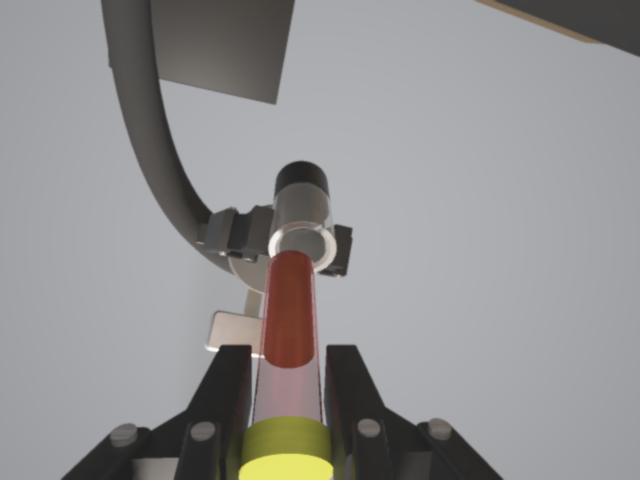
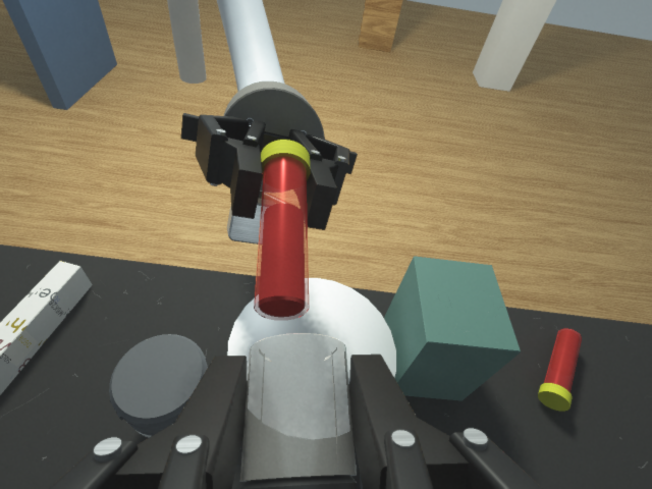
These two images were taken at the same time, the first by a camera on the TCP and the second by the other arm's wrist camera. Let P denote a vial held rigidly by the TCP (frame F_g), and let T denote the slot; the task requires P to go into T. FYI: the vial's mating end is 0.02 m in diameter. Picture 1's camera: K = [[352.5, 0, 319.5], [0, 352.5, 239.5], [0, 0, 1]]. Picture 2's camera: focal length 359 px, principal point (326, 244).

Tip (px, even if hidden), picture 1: (290, 266)
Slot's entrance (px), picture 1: (302, 249)
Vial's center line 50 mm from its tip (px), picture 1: (288, 370)
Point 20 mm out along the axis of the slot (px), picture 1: (303, 279)
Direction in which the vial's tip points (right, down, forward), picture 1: [-0.05, -0.60, 0.80]
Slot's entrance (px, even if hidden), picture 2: (298, 350)
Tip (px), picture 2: (281, 310)
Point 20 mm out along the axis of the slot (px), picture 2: (298, 296)
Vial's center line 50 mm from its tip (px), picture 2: (284, 205)
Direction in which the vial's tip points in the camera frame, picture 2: [0.05, 0.82, -0.57]
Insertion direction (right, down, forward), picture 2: [0.05, 0.82, -0.56]
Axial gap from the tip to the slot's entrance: 14.9 mm
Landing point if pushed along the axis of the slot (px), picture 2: (280, 351)
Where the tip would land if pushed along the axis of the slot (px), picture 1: (291, 245)

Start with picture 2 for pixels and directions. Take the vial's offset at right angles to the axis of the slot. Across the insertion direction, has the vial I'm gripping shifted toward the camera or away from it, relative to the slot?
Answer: It has shifted away from the camera.

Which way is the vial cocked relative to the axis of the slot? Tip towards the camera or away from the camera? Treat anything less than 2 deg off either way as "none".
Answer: none

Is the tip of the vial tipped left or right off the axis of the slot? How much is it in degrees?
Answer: 0 deg
